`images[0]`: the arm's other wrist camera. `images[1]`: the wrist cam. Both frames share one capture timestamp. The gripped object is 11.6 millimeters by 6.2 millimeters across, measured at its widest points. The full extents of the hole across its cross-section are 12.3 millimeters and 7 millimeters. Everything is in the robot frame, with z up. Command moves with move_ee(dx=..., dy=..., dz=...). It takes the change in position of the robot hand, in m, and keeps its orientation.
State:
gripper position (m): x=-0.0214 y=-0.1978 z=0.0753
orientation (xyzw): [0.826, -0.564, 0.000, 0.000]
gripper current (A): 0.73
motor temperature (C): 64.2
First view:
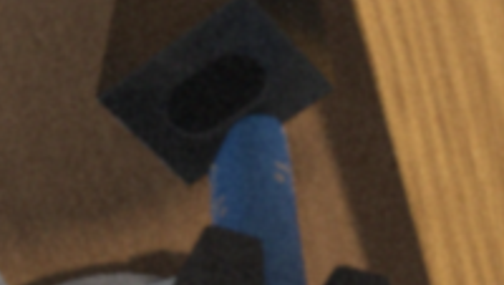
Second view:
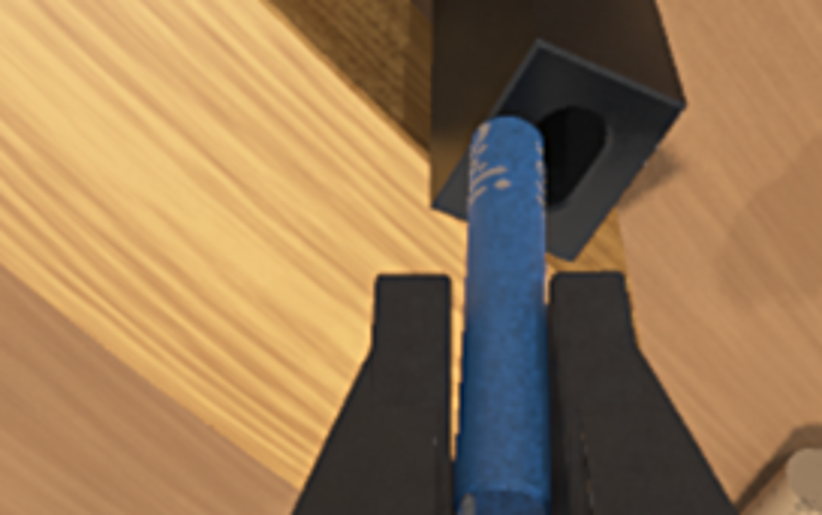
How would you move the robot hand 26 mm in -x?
move_ee(dx=-0.0260, dy=0.0000, dz=0.0000)
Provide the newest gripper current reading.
0.73 A
